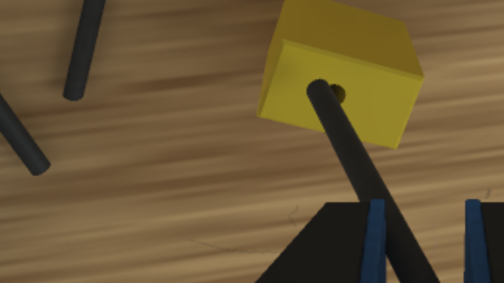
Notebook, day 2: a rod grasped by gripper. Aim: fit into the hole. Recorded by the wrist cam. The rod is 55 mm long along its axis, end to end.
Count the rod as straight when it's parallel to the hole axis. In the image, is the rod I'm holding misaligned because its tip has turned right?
No
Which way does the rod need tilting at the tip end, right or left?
Right
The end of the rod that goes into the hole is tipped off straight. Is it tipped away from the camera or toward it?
toward
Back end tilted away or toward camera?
away
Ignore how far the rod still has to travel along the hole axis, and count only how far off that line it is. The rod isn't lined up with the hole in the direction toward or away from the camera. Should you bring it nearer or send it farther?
Farther
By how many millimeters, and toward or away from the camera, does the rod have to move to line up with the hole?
5 mm away from the camera.
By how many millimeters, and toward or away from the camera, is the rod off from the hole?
5 mm toward the camera.
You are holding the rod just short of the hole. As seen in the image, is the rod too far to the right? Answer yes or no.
No
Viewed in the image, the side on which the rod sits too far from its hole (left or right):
Left
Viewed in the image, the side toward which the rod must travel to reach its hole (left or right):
Right
